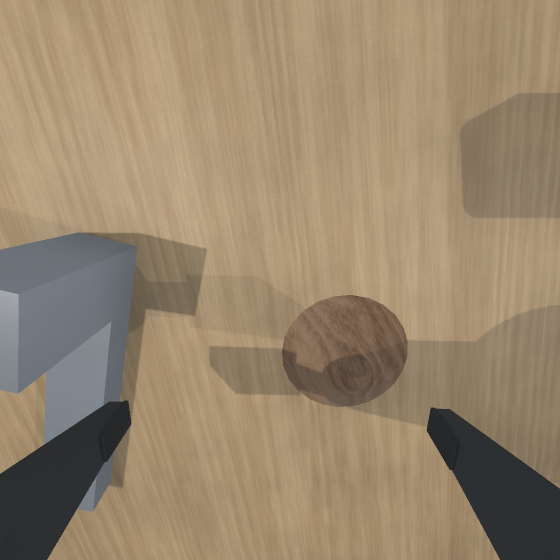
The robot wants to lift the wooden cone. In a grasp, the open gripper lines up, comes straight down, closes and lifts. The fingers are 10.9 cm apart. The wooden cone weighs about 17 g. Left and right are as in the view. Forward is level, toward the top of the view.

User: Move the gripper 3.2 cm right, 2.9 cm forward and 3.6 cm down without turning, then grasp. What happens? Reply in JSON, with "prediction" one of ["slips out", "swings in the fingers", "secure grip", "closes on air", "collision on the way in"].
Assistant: {"prediction": "closes on air"}

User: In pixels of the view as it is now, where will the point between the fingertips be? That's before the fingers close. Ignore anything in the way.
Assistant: (350, 306)

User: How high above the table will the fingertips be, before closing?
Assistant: 1.4 cm
